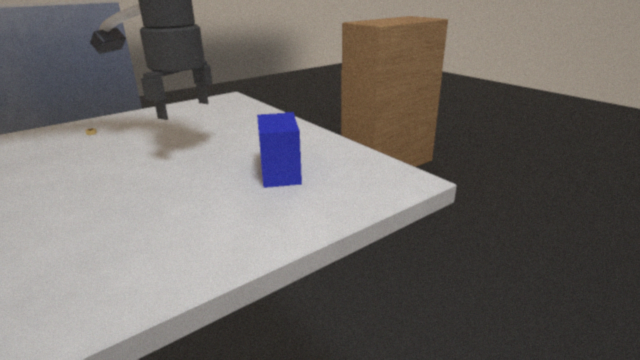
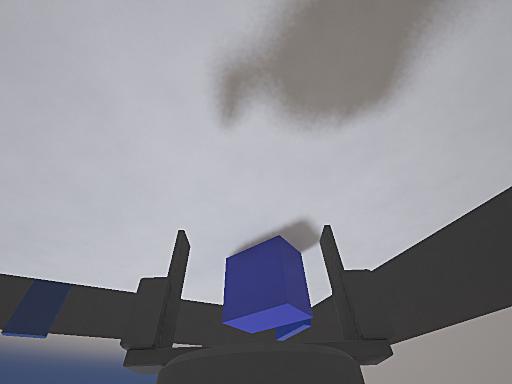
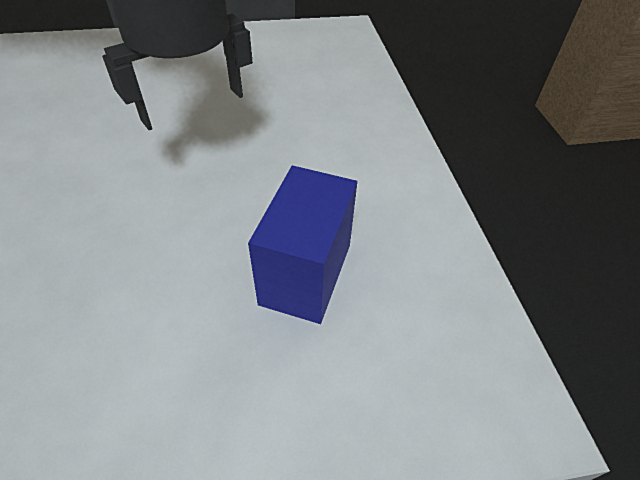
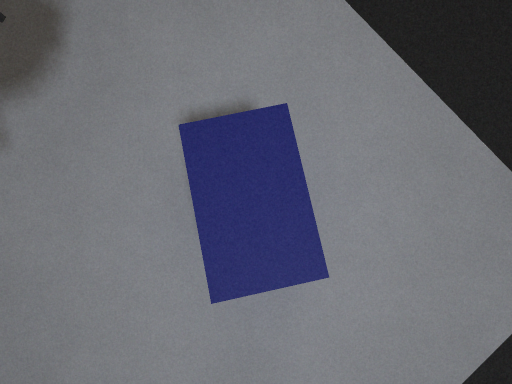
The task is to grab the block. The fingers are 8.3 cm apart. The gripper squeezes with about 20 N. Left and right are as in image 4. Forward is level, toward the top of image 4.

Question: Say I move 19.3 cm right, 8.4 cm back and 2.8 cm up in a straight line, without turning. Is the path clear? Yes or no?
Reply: Yes
